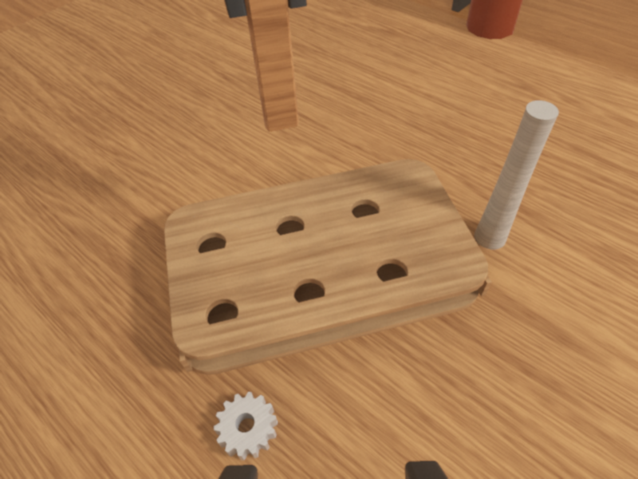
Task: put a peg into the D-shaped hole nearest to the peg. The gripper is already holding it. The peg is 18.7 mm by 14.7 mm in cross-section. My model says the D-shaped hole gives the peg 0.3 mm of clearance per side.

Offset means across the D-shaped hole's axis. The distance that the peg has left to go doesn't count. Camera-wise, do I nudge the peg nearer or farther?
nearer
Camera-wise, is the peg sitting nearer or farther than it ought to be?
farther
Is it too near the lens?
No
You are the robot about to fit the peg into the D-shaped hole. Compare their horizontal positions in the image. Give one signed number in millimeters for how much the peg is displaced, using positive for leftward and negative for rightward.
-2.7 mm
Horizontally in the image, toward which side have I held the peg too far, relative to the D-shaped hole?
The right.
